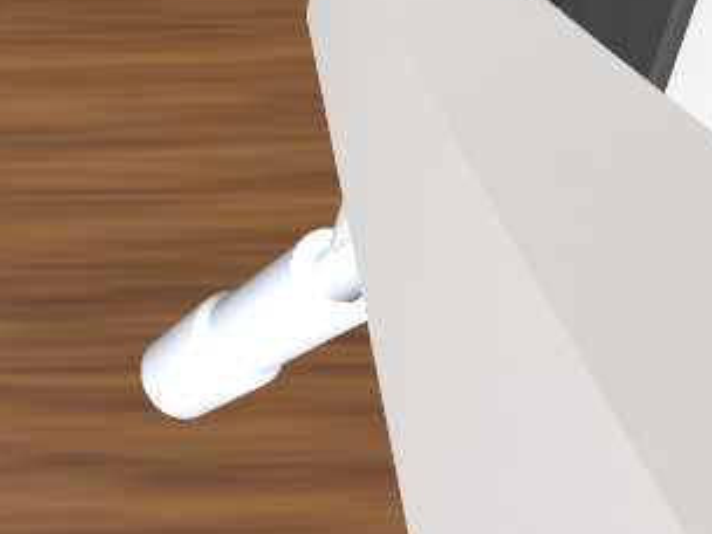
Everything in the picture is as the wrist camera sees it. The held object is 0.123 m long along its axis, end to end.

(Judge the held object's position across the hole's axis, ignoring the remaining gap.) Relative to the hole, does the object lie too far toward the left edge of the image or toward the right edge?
It lies too far toward the left edge.
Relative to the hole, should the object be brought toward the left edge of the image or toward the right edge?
It should be brought toward the right edge.
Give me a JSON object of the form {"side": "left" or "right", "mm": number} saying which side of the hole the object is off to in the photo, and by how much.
{"side": "left", "mm": 7.6}
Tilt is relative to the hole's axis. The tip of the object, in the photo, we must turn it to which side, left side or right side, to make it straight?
left
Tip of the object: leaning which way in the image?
Right
